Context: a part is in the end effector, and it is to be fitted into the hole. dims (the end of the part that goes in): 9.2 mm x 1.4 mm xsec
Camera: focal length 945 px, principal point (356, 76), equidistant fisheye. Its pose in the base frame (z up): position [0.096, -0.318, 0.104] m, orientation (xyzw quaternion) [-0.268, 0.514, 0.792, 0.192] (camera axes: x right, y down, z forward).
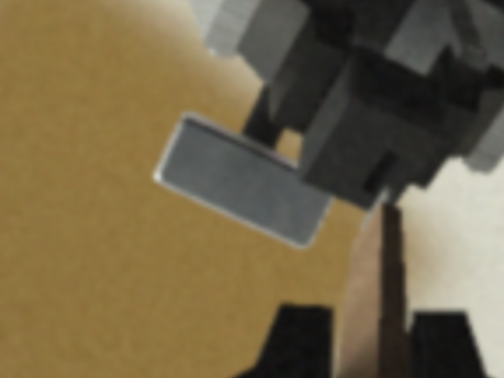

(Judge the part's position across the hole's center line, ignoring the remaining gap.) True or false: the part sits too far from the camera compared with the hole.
False
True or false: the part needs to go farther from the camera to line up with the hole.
True
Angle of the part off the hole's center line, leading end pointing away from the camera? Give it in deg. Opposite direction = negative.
0
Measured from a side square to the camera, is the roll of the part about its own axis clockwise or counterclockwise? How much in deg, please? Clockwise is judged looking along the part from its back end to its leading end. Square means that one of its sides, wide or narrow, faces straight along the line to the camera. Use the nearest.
26° clockwise
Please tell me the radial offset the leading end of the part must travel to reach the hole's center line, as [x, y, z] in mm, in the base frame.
[-3.4, 0.7, 4.3]
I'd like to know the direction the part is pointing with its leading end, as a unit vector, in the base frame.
[0.06, 0.99, -0.10]
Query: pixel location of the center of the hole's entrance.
(379, 172)
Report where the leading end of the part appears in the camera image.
(377, 207)
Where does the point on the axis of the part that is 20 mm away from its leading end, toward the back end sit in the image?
(374, 288)
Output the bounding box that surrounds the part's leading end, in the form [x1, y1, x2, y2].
[362, 187, 393, 226]
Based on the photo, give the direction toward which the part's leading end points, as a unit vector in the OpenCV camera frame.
[0.04, -0.50, 0.87]
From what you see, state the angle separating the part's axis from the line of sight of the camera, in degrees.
38
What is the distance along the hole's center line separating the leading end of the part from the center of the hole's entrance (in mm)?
17
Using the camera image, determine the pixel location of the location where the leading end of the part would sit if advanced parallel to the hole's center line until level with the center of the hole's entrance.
(380, 148)
